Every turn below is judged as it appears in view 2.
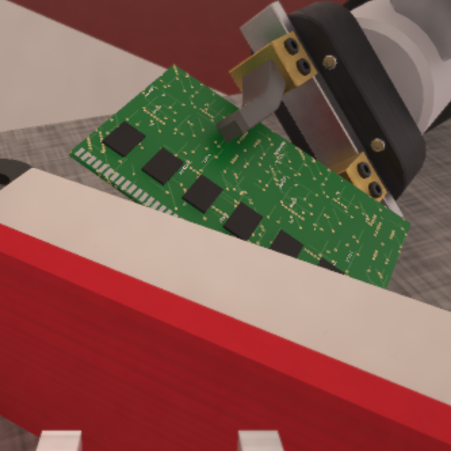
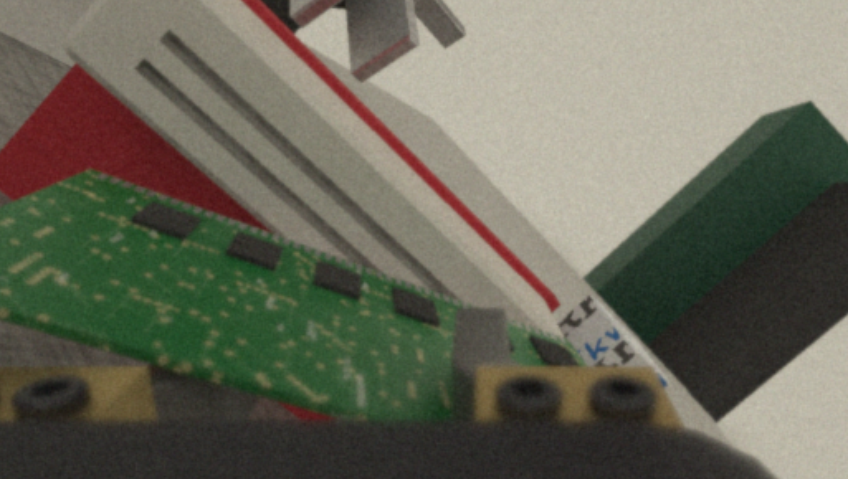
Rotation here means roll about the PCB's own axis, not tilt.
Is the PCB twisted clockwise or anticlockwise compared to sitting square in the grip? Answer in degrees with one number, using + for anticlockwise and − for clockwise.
-23.5

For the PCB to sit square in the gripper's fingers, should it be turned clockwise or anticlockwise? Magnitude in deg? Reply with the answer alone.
anticlockwise, 23.5 deg
